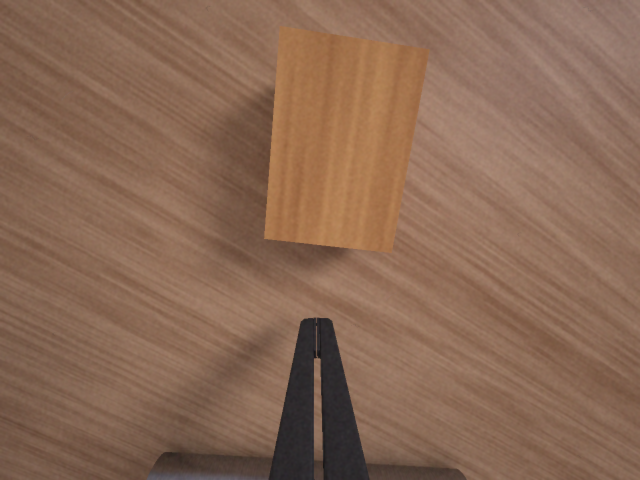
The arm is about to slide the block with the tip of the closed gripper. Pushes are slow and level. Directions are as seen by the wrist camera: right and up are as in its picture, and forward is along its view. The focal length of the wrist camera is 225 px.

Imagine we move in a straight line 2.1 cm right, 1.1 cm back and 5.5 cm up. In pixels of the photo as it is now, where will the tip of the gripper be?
(369, 188)

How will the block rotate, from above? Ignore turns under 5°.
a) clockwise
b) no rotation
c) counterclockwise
c

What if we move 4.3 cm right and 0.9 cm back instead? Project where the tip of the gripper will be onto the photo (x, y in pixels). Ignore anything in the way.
(424, 330)

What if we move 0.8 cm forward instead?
(316, 316)

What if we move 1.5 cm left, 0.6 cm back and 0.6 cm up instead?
(279, 312)

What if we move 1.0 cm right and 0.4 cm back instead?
(339, 325)
